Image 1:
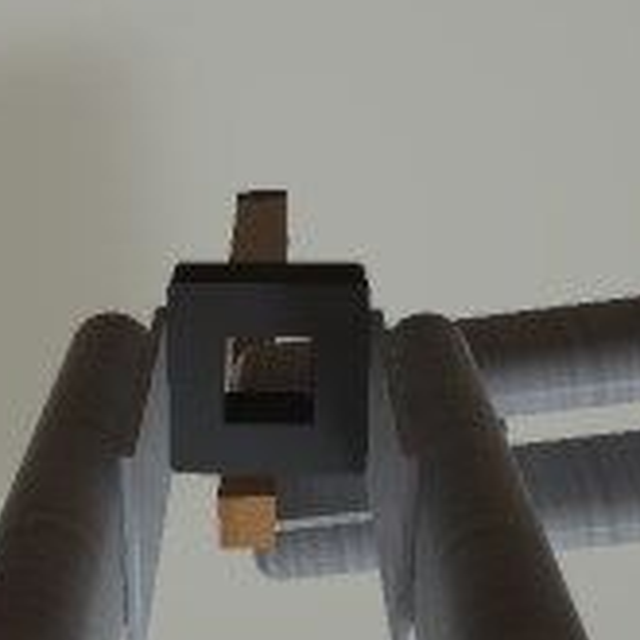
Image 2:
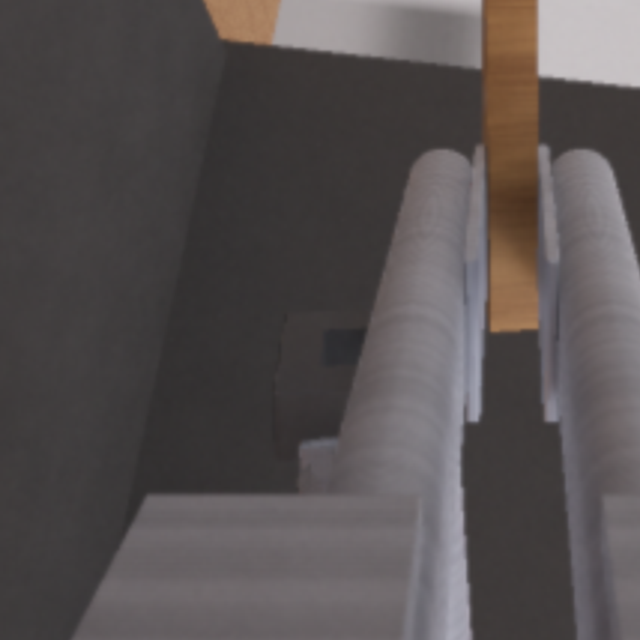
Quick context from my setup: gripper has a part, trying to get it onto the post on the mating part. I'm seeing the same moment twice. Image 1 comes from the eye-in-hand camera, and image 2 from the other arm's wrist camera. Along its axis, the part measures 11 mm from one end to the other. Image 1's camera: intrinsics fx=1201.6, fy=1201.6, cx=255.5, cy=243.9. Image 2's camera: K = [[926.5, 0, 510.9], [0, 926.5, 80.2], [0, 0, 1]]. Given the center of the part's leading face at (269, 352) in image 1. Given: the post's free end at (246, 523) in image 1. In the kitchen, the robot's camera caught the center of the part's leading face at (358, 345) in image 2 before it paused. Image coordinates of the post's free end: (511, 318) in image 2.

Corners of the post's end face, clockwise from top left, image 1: (217, 497), (274, 496), (276, 548), (219, 549)
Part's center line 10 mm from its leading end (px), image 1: (268, 378)
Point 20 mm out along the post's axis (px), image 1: (242, 605)
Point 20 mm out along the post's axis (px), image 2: (512, 425)
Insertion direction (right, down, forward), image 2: [-0.01, -0.97, -0.24]
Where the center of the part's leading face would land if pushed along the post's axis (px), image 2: (357, 341)
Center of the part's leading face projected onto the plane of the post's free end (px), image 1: (269, 350)

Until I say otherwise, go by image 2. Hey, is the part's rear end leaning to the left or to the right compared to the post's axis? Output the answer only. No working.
Left

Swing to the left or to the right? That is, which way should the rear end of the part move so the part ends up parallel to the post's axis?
Right

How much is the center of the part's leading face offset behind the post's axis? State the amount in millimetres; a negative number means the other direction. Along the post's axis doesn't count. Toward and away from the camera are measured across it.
-5

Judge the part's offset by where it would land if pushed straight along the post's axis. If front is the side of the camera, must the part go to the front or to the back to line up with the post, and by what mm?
To the back, 5 mm.
